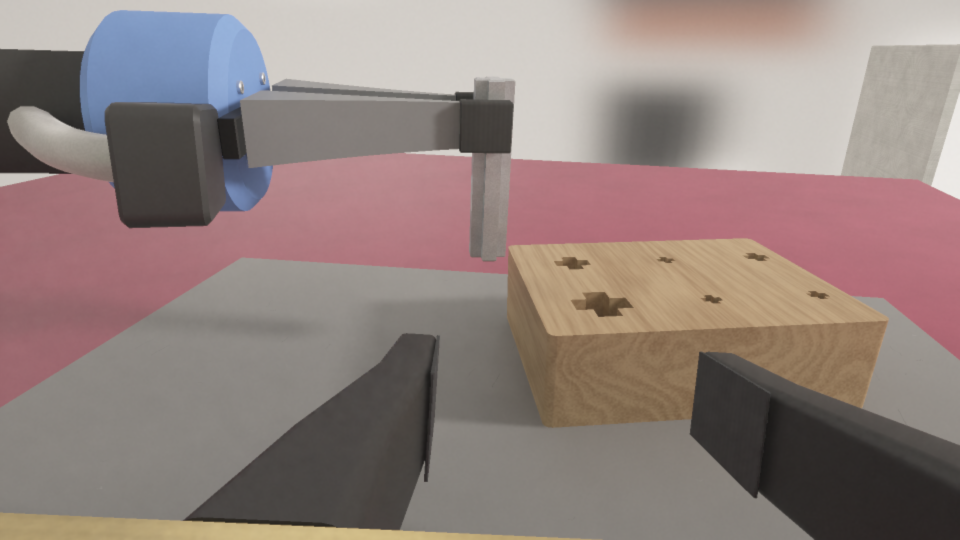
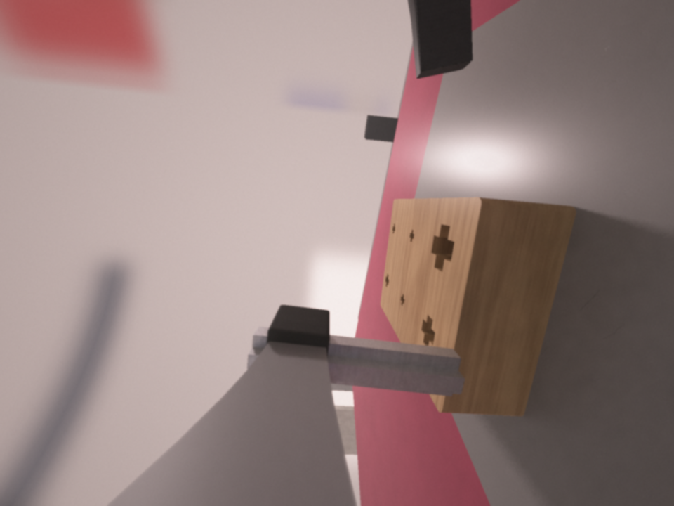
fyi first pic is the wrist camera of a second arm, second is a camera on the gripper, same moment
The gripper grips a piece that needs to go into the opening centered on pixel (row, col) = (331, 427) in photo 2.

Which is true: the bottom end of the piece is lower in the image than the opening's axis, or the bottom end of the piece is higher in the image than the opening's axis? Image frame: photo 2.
Lower
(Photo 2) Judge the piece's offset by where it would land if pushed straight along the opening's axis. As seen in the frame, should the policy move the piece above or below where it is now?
Above
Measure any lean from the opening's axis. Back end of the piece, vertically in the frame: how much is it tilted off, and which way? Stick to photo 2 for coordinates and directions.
3°, up
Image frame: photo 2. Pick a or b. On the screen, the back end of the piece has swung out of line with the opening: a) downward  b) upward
b
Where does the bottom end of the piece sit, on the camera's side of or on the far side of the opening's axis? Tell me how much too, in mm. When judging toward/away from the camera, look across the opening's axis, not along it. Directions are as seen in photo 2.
Camera's side, 39.0 mm
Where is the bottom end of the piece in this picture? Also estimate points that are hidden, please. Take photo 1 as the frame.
(487, 255)
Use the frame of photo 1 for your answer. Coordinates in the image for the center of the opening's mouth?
(572, 263)
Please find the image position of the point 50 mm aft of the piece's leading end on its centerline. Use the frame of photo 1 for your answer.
(491, 147)
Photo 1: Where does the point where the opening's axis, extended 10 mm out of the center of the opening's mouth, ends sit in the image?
(573, 243)
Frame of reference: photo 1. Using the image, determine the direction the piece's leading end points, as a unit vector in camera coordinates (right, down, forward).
[-0.04, 0.92, 0.40]
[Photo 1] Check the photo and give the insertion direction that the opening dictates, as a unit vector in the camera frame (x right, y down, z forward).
[0.00, 0.93, 0.37]
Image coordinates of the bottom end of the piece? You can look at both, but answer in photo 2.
(454, 372)
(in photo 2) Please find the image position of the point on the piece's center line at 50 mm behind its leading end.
(327, 358)
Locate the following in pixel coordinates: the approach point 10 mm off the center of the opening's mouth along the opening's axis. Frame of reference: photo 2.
(410, 330)
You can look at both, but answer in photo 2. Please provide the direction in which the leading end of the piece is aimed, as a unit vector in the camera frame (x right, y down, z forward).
[0.99, 0.12, 0.03]
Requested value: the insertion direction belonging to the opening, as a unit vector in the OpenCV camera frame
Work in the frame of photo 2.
[1.00, 0.08, 0.05]
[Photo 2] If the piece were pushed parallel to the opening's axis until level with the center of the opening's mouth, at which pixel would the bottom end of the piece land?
(471, 373)
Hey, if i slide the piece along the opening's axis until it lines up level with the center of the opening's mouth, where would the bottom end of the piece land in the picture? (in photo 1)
(486, 269)
